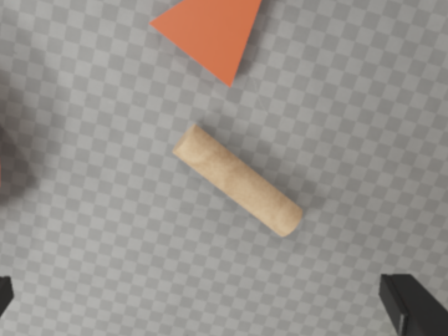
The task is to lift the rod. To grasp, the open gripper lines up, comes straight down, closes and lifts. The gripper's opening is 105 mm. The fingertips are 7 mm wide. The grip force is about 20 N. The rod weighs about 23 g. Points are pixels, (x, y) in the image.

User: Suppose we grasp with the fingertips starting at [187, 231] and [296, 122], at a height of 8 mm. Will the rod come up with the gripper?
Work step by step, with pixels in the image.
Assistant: Way in: clear.
The fingers overlap it by 15 mm from their tips.
Width at the pads: 22 mm
Once gripped, the pads press on it head-on.
Weight: about 23 g
Center of mass: [238, 181], 1 mm horizontally from the middle of where it's gripped
The pads can hold that.
Answer: Yes
